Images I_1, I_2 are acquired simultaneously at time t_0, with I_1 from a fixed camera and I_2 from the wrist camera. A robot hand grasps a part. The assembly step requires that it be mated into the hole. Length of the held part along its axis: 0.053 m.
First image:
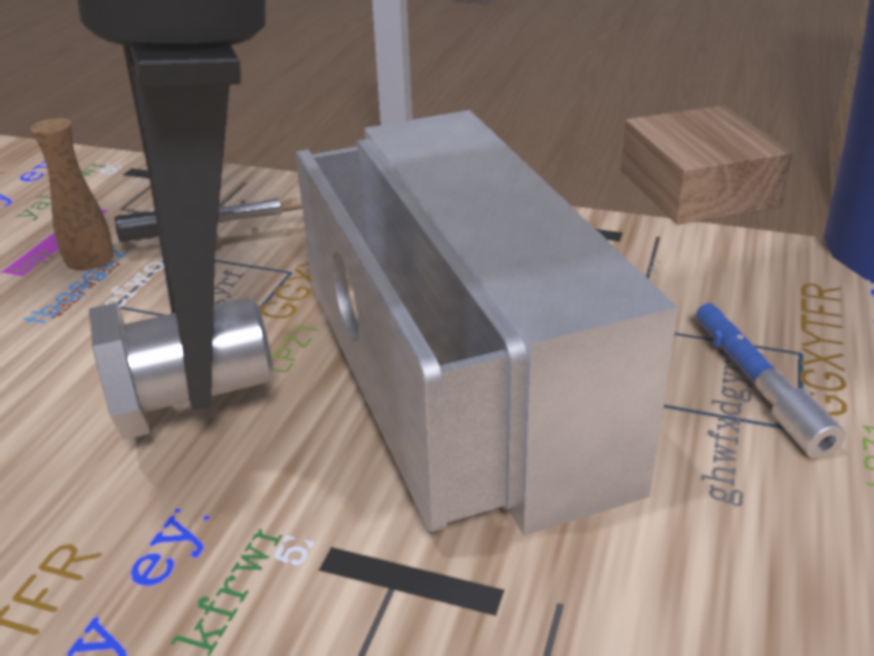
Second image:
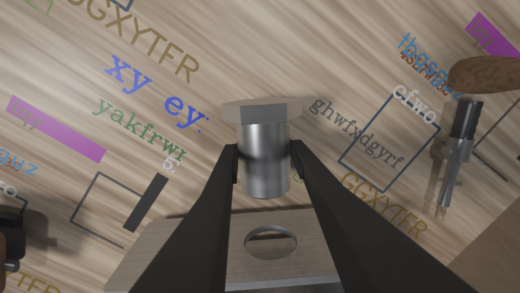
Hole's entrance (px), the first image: [345, 296]
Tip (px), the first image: [264, 338]
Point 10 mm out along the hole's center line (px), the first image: [317, 302]
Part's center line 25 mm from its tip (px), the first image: [191, 355]
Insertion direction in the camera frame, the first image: [0.94, -0.22, 0.26]
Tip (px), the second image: [266, 189]
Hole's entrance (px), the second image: [270, 240]
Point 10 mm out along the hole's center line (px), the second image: [269, 226]
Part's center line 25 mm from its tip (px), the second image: [264, 150]
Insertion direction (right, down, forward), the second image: [0.06, 0.96, 0.27]
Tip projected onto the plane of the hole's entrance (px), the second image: [268, 231]
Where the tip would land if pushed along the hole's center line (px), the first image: [347, 318]
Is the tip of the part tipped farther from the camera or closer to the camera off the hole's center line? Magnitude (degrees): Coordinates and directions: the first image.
0°
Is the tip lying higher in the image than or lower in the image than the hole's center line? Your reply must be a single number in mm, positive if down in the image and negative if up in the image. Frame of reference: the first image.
8
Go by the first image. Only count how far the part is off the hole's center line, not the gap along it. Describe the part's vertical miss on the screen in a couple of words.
Too far down
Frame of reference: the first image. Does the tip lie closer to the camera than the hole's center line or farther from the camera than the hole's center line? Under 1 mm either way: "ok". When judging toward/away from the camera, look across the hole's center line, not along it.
Farther
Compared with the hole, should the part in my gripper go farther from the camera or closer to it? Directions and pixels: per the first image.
It should go closer to the camera.
